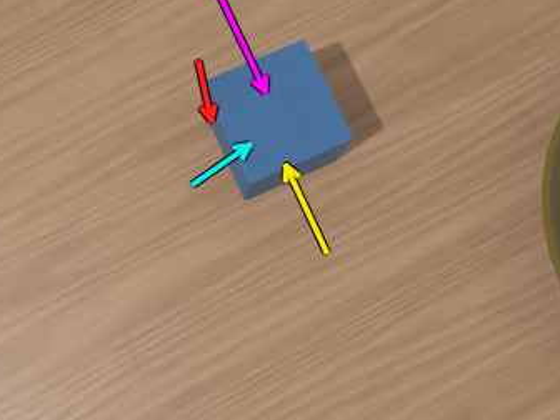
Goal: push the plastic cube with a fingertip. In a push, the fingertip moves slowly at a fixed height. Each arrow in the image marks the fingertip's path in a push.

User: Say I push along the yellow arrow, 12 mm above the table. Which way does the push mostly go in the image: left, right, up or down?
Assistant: up

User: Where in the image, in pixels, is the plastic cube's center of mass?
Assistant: (273, 124)

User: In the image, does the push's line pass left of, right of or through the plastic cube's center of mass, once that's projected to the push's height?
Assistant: Through it

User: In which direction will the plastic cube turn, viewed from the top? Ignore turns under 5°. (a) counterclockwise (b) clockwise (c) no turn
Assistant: c
